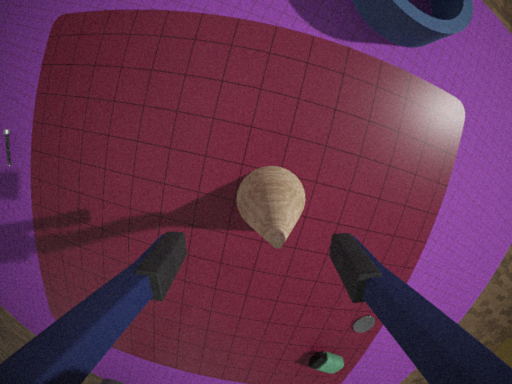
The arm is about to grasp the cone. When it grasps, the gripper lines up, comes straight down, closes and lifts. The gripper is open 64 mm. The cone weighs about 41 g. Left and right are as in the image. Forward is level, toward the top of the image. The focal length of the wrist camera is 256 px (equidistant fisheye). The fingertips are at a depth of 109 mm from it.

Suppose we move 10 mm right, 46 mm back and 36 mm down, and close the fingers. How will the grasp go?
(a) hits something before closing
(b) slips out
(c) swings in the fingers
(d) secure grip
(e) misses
e
